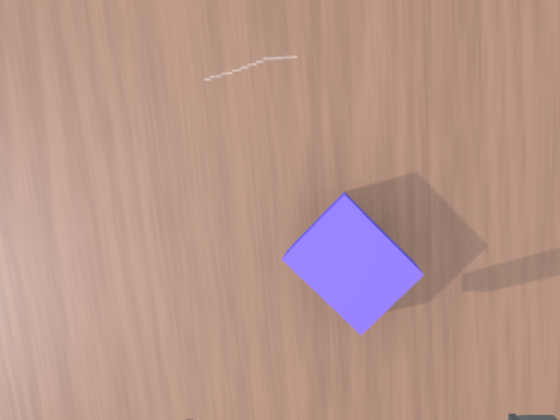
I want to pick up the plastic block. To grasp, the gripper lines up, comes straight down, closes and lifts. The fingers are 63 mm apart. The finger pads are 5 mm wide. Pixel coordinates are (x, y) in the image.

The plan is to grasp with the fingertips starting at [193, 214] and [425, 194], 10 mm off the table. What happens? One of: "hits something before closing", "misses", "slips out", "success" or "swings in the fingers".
slips out
